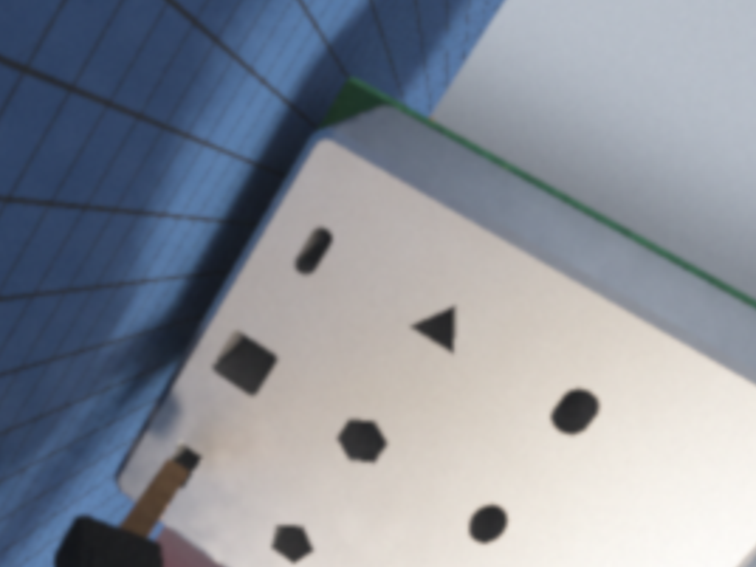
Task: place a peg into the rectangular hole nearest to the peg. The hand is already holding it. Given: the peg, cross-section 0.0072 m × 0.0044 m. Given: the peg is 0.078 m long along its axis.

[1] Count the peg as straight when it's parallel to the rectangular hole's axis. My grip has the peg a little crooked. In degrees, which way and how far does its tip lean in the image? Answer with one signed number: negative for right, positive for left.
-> 5°

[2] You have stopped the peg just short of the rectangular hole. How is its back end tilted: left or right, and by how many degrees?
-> Right, 5°

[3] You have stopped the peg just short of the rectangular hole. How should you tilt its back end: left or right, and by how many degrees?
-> Left, 5°
